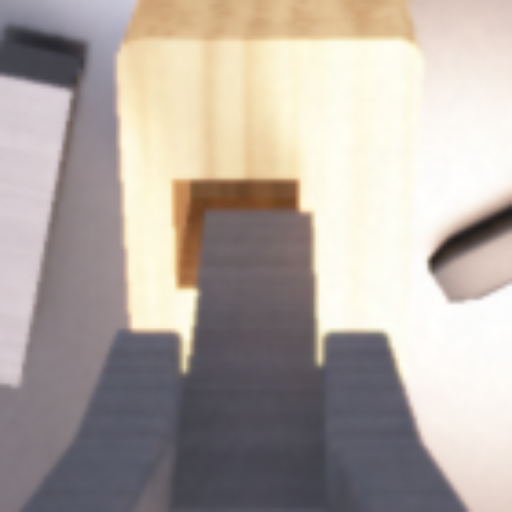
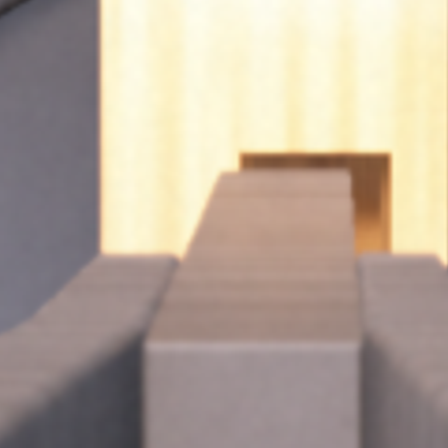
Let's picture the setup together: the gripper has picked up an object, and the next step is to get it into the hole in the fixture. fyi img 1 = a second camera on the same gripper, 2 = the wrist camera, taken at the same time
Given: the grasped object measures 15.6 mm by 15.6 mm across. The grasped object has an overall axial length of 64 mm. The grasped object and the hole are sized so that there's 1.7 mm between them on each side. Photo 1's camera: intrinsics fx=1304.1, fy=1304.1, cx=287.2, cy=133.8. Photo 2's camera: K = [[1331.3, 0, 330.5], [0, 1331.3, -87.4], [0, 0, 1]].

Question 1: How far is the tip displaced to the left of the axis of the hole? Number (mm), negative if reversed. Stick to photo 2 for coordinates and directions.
4

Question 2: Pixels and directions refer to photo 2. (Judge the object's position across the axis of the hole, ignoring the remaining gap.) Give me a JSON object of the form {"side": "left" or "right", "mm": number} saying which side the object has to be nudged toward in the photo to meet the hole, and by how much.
{"side": "right", "mm": 4}

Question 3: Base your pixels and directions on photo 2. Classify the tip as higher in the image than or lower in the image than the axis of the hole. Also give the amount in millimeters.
0 mm
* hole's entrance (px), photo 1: (236, 236)
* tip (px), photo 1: (260, 256)
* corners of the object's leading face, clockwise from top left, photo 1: (205, 208), (314, 208), (313, 302), (208, 302)
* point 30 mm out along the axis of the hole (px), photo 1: (226, 350)
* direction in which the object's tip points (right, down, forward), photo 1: [0.00, -0.42, 0.91]
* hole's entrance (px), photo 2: (315, 227)
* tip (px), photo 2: (284, 235)
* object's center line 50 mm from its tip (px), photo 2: (263, 382)
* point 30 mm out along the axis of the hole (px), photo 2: (313, 297)
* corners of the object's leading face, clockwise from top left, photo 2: (219, 170), (349, 170), (349, 300), (219, 300)
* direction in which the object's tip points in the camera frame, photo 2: [0.00, 0.00, 1.00]
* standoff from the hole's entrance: 5 mm
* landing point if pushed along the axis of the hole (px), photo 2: (285, 224)
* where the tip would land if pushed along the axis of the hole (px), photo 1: (261, 238)

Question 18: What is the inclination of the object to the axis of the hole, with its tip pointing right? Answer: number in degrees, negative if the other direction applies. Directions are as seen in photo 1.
0

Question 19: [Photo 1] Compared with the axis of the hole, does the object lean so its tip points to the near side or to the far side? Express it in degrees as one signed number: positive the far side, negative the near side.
0
